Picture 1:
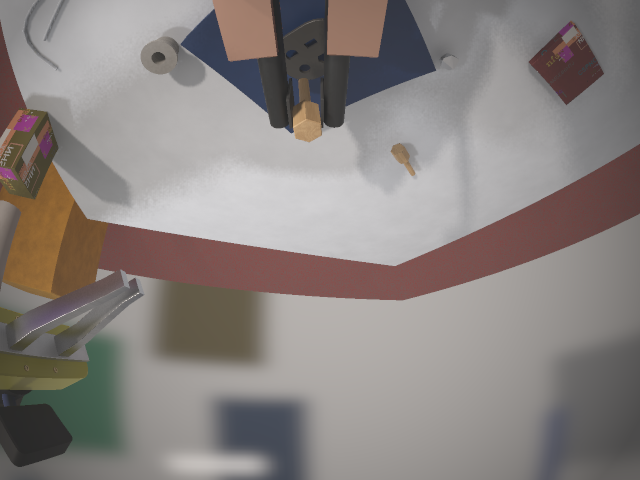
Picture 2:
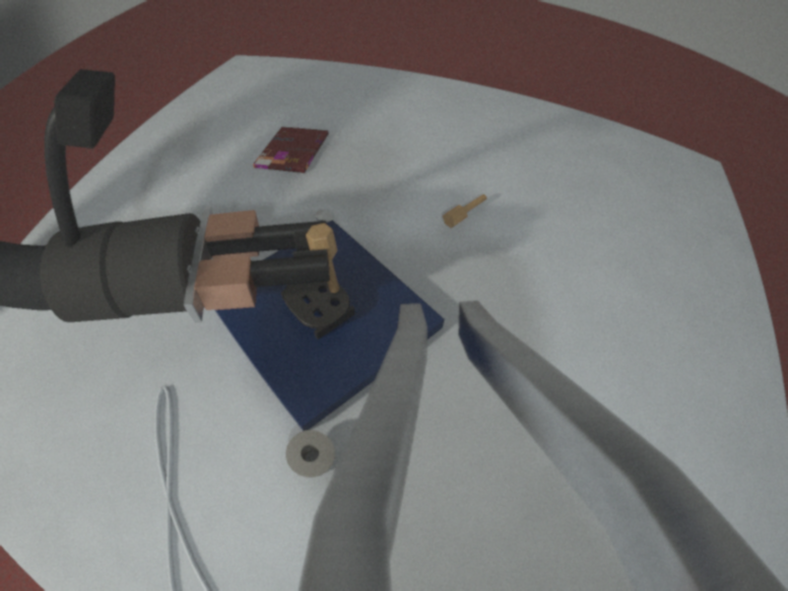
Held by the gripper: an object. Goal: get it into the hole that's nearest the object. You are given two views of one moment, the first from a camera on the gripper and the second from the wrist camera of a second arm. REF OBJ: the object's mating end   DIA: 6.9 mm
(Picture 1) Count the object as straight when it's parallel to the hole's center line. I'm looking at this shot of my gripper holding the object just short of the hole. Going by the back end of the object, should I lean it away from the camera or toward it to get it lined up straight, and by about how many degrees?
Away from the camera, 5°

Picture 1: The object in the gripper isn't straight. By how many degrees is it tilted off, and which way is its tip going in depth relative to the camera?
5°, tip away from the camera

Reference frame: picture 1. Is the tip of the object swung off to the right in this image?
No.
